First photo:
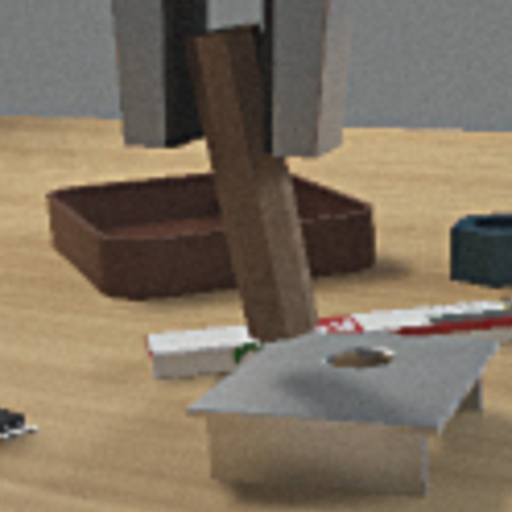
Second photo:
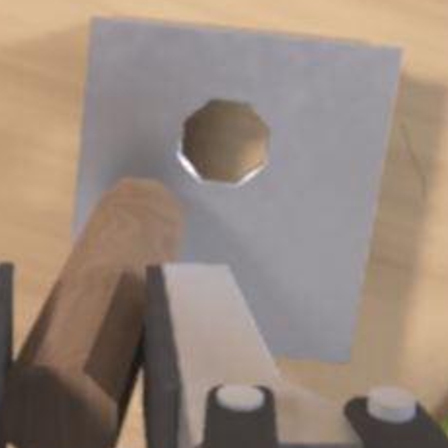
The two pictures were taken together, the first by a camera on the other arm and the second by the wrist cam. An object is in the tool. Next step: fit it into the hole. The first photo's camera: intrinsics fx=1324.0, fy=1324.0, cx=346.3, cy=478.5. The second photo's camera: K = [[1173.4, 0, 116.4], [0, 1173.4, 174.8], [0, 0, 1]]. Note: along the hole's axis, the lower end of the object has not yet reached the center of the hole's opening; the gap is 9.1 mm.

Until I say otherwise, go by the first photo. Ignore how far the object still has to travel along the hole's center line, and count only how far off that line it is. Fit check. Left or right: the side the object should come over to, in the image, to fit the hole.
Right

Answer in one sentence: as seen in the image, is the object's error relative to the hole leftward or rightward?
Its error is leftward.

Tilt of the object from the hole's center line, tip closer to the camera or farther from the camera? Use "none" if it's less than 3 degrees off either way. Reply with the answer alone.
none

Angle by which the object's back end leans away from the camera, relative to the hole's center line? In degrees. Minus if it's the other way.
-1

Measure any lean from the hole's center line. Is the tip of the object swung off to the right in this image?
Yes.

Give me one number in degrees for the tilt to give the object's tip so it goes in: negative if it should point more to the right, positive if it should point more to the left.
+8°

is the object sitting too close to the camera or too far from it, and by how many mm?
too close to the camera, 7.1 mm

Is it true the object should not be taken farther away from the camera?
No
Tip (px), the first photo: (284, 330)
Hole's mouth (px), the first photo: (360, 357)
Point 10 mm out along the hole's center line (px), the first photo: (358, 314)
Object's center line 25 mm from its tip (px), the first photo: (260, 217)
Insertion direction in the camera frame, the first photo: [0.04, 0.92, 0.38]
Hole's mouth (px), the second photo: (224, 142)
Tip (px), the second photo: (140, 218)
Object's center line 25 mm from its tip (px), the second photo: (114, 282)
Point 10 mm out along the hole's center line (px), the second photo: (227, 159)
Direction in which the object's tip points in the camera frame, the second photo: [0.18, -0.35, 0.92]
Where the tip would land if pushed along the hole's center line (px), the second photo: (141, 200)
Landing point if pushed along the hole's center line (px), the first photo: (286, 370)
